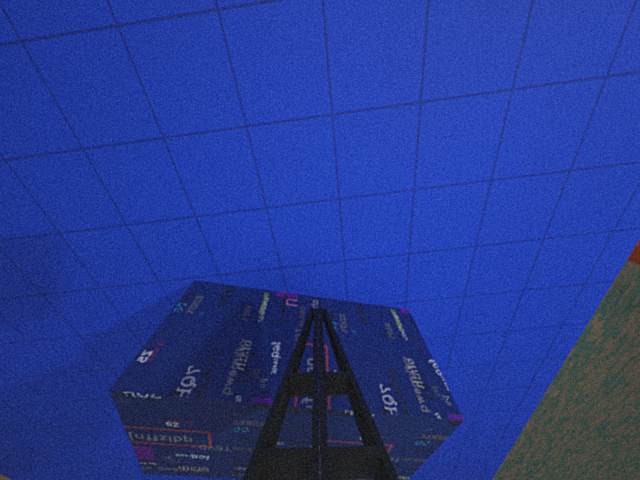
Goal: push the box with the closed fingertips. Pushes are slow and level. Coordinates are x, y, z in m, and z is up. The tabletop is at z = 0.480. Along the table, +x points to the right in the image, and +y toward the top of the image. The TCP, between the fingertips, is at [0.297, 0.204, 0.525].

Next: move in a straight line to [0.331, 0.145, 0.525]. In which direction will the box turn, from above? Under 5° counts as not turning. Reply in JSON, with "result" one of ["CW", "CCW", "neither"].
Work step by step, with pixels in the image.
The push goes from [318, 312] to [381, 394].
In the image, it goes mostly down.
The center of mass is at [294, 380]. Projected to the push's height, it's at [292, 405].
The push's line passes right of the center of mass.
Pushing down, right of the center of mass, turns it clockwise.
Answer: {"result": "CW"}

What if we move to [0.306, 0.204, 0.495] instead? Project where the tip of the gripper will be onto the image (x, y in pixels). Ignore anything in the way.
[334, 269]

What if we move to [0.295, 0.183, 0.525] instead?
[312, 347]

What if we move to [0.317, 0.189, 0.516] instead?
[358, 319]
